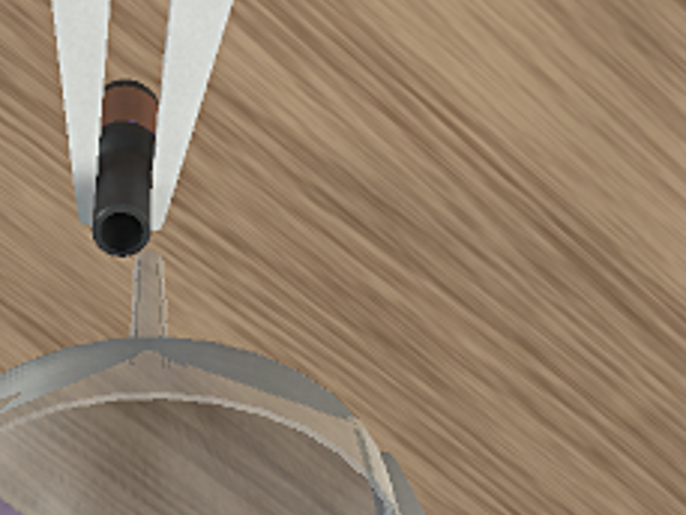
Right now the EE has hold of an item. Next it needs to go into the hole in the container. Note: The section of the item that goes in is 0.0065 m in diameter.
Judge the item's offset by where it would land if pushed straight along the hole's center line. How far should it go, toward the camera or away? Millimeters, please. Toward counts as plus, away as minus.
+5.6 mm
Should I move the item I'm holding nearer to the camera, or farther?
I should move it nearer.
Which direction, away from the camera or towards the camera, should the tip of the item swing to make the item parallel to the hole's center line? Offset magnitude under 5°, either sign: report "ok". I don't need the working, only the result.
ok
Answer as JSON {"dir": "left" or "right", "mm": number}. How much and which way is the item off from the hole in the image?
{"dir": "right", "mm": 5.0}
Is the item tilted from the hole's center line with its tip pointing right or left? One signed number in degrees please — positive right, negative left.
0
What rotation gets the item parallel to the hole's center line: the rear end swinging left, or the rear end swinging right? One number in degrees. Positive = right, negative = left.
0
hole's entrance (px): (121, 232)
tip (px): (148, 262)
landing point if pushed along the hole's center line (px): (148, 259)
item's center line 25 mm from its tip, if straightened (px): (149, 341)
